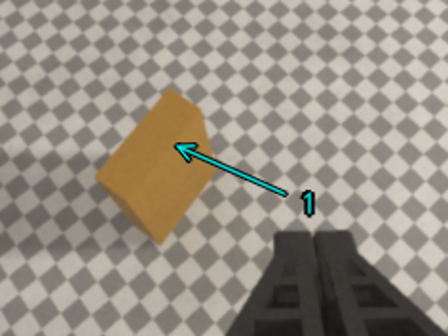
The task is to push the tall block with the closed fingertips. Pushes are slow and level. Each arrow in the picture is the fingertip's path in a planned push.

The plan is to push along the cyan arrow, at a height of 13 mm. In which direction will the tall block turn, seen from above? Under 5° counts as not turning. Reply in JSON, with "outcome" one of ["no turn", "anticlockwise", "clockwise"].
{"outcome": "anticlockwise"}
